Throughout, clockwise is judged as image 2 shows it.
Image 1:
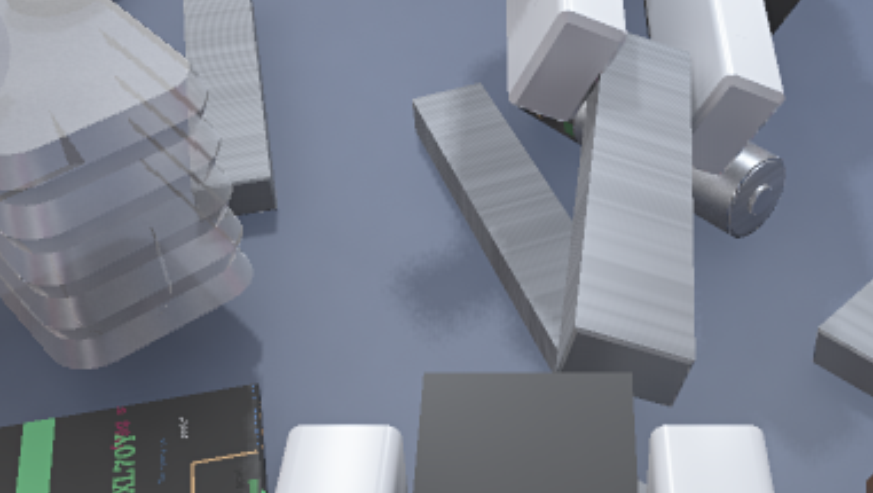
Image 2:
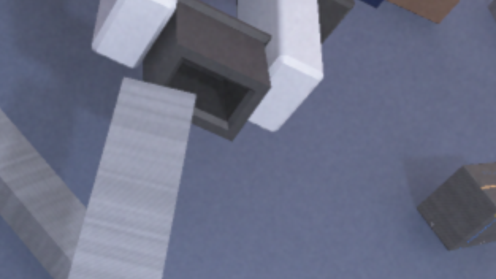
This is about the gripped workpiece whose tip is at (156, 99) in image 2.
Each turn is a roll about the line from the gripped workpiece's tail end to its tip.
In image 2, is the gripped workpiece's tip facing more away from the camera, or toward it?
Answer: Away
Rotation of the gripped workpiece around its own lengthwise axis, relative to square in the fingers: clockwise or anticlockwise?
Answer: Clockwise
